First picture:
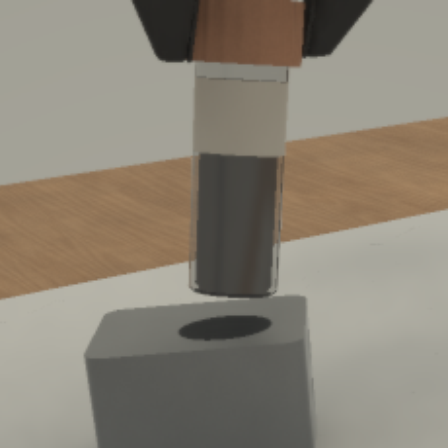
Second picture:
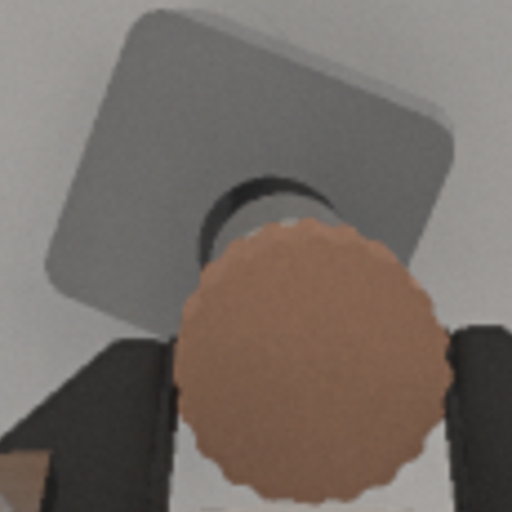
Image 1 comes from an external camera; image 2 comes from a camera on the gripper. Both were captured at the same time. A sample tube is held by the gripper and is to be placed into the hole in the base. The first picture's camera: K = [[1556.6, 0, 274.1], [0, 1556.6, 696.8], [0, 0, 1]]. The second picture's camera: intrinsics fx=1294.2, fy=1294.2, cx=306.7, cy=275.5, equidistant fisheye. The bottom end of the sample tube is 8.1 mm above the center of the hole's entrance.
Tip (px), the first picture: (232, 292)
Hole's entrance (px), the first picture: (225, 327)
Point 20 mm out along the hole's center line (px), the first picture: (216, 242)
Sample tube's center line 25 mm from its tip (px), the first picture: (237, 181)
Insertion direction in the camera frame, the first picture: [0.09, 0.88, 0.46]
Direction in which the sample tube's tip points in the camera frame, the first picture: [-0.05, 0.92, 0.38]
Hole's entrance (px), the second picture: (272, 252)
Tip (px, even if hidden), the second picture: (284, 267)
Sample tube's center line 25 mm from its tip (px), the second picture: (292, 299)
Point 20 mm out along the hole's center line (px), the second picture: (253, 280)
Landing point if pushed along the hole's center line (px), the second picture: (290, 256)
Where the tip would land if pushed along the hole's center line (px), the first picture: (236, 326)
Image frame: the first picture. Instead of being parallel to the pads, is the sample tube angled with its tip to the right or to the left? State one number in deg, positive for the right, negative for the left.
-5
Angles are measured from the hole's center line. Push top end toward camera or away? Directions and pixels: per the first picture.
toward
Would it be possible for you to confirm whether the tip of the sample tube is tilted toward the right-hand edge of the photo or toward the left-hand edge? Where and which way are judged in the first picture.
It is tilted toward the left-hand edge.
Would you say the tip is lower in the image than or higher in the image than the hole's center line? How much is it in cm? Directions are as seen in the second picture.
0.06 cm lower
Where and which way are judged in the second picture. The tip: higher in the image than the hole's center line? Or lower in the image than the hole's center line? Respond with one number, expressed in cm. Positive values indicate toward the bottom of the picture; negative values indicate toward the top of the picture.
+0.06
